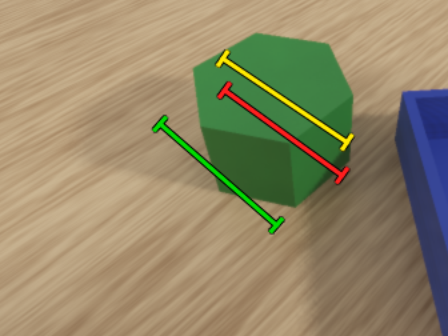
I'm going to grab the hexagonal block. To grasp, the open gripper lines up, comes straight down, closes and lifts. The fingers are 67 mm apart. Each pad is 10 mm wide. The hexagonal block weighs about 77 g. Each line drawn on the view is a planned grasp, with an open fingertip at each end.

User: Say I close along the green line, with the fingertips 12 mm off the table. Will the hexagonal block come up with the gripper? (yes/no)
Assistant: no
